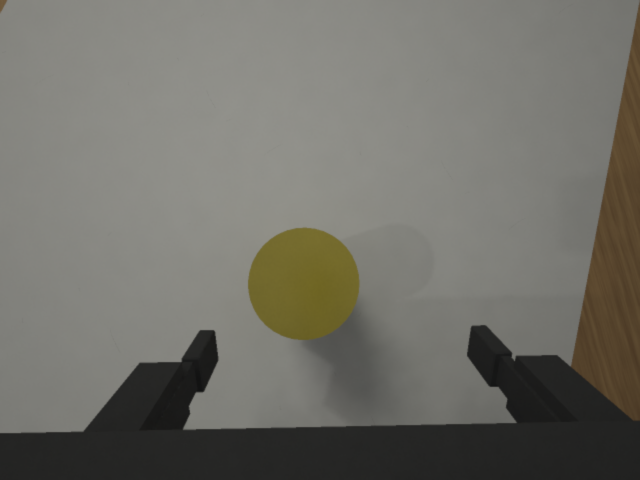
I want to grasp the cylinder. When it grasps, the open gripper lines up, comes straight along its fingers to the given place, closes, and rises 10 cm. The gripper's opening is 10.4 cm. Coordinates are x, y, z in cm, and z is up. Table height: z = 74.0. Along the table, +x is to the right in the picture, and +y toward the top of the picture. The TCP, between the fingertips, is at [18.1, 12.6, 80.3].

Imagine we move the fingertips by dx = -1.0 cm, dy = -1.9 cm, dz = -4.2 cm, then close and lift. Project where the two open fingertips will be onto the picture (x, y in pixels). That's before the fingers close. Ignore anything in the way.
[221, 366] and [415, 363]

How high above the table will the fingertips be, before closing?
2.2 cm

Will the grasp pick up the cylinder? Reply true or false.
false

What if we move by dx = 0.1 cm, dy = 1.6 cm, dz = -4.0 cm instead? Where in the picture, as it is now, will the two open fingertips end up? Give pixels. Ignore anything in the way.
[244, 302] and [434, 298]
